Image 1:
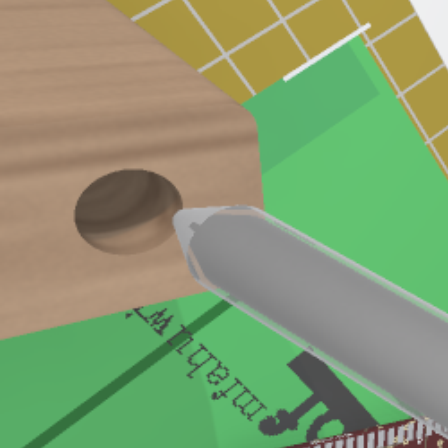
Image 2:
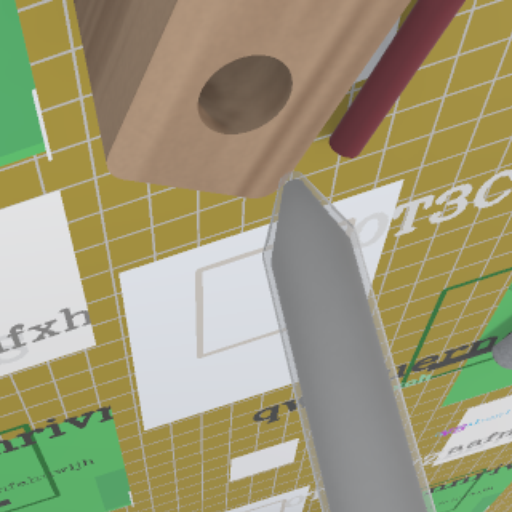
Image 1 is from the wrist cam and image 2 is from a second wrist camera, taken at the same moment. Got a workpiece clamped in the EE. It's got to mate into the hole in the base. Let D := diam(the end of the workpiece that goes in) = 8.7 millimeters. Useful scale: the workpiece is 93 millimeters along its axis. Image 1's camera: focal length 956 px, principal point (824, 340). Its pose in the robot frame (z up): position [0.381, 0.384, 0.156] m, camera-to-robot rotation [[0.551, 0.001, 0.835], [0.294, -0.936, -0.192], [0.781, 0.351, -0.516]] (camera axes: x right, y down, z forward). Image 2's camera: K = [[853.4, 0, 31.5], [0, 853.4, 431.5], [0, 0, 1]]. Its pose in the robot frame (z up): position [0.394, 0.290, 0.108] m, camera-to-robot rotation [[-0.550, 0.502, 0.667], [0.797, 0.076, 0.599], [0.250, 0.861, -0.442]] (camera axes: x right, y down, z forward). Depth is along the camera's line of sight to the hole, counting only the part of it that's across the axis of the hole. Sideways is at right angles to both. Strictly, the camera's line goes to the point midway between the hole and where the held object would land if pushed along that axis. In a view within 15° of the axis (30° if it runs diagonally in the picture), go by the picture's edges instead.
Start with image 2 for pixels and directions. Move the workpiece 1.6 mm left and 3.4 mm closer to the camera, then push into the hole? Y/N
No. Swing the workpiece's rear end 4° right and 8° closer to the camera, pivoting on its leading end. Then make that move, and push it straight in.
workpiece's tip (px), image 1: (184, 219)
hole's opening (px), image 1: (130, 212)
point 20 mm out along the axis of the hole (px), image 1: (225, 305)
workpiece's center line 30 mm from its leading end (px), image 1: (397, 345)
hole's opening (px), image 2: (244, 96)
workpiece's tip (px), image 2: (291, 178)
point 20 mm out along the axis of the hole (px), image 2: (294, 245)
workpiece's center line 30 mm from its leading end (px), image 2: (365, 465)
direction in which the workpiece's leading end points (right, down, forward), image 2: [-0.10, -0.93, 0.36]
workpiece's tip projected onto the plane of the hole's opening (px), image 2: (268, 113)
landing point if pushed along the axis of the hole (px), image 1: (141, 178)
